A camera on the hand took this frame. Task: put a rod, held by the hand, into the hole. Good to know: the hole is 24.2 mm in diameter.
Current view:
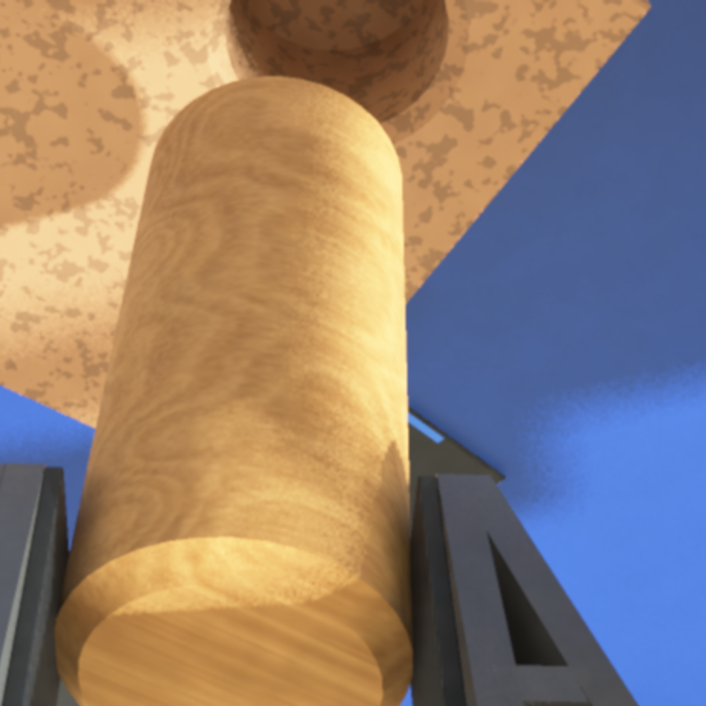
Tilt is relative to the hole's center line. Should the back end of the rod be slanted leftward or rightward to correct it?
It should be slanted rightward.

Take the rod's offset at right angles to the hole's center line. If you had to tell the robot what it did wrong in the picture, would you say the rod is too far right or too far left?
I'd say it's too far left.

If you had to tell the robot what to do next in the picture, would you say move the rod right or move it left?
I'd say move it right.

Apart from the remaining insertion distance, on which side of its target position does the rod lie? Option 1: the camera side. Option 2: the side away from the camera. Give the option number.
2

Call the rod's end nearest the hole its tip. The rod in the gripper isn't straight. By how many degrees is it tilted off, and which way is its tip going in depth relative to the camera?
2°, tip toward the camera

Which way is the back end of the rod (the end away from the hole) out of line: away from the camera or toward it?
Away from the camera

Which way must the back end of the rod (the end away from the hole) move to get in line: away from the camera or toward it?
Toward it
